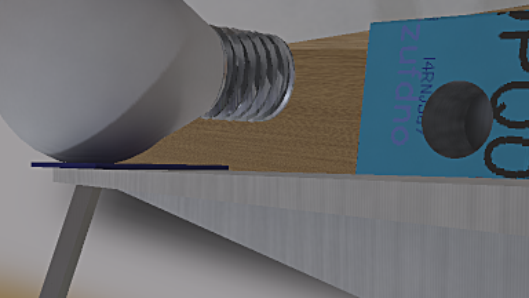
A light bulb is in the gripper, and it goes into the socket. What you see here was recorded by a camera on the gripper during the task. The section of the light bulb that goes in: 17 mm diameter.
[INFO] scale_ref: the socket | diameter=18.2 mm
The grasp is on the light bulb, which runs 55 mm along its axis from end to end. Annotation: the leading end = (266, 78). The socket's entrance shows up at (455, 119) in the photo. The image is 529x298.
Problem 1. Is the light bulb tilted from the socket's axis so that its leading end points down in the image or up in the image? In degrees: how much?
0°
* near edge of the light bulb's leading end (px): (295, 80)
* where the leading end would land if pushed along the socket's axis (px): (460, 97)

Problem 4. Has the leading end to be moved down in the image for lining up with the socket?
yes

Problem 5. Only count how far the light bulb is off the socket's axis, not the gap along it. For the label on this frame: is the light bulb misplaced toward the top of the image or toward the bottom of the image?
Top
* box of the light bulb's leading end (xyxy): [239, 37, 295, 118]
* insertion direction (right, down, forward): [0.87, 0.01, 0.50]
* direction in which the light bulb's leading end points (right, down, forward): [0.87, 0.02, 0.50]
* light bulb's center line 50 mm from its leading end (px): (20, 52)
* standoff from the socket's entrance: 59.3 mm
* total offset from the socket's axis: 5.2 mm
